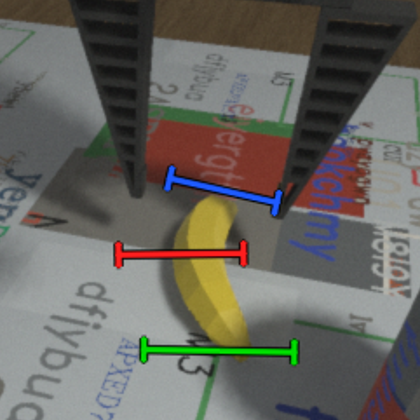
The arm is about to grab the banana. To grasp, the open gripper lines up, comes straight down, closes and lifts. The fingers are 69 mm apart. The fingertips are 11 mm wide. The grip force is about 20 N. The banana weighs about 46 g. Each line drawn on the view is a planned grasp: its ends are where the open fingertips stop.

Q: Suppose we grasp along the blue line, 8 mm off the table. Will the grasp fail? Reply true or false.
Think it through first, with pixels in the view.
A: Open fingertips: [169, 178] and [276, 202]
Way in: clear.
Between the pads: nothing. They close 5 mm to the side of it.
Answer: true
